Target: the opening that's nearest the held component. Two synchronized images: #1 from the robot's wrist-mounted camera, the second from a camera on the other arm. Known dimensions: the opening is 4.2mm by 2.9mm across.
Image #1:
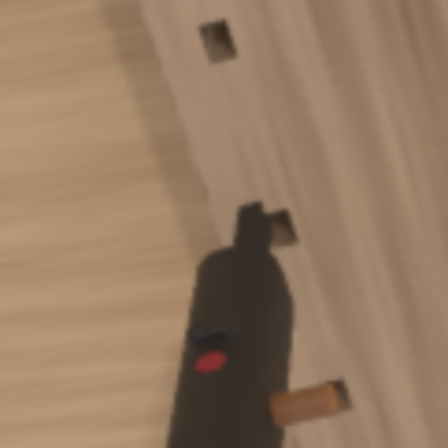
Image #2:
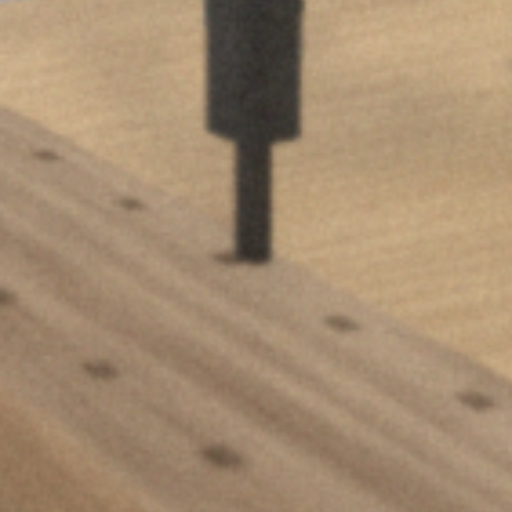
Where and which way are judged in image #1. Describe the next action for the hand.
Tilt the held component's tail end 3° left, pivoting on its leading end. Move the held component 3 mm right and 1 mm to the far side. Then guide it straight in.
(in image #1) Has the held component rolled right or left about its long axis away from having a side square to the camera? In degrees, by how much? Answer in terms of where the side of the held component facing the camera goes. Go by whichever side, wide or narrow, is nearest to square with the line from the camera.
Hard to tell from this view: probably between 29° left and 2° left. A closer look or another angle would help.
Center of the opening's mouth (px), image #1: (280, 229)
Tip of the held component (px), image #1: (255, 217)
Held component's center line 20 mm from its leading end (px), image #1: (241, 327)
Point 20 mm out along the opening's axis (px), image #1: (258, 335)
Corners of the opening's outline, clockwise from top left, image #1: (260, 214), (288, 208), (300, 243), (272, 249)
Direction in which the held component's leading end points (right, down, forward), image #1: [0.03, -0.66, 0.75]
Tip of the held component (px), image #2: (253, 259)
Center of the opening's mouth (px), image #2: (227, 259)
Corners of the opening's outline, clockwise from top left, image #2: (205, 255), (228, 251), (249, 263), (226, 266)
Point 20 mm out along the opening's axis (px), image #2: (235, 79)
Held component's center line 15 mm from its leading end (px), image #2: (253, 125)
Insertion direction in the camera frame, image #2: [-0.03, 0.95, 0.30]
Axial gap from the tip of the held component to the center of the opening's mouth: 0 mm
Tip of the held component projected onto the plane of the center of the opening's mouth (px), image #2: (253, 262)
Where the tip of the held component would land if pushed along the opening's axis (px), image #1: (255, 216)
